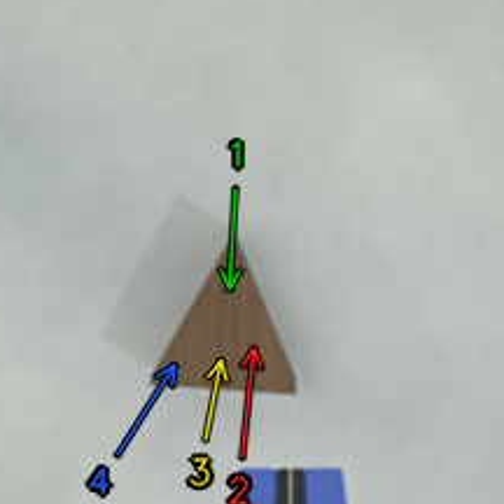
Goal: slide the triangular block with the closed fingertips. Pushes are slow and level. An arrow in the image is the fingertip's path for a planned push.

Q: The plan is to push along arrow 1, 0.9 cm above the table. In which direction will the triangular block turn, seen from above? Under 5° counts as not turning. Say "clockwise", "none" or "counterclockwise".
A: none

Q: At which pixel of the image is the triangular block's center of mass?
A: [226, 334]

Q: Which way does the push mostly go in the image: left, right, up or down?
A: down
